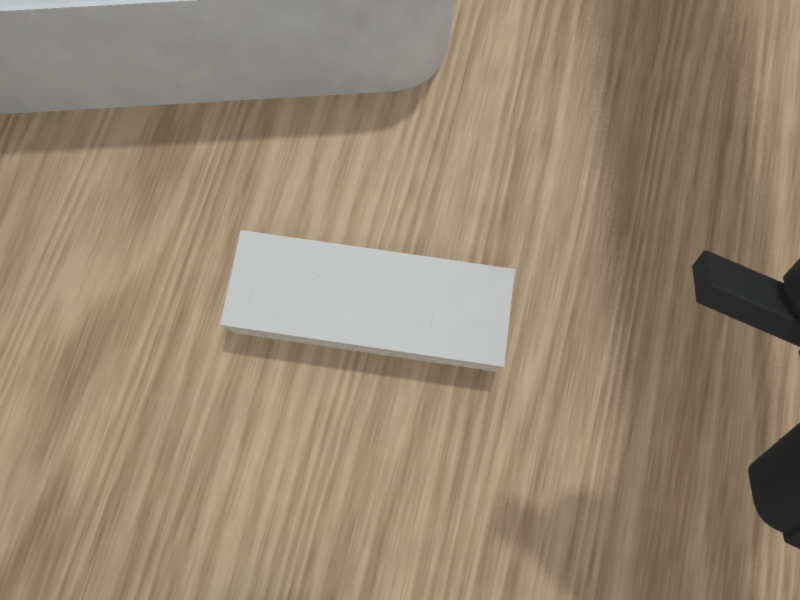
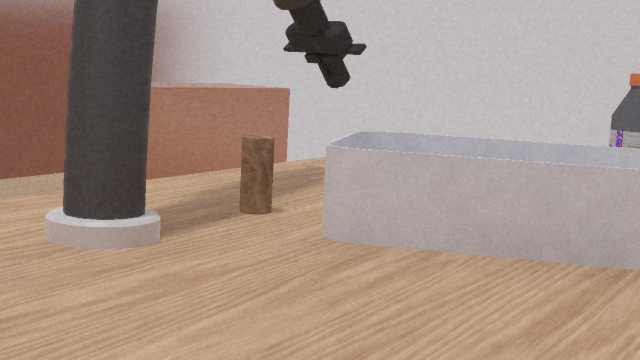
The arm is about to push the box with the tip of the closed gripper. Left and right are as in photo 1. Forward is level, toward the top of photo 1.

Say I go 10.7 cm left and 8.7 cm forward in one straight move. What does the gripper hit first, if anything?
Nothing
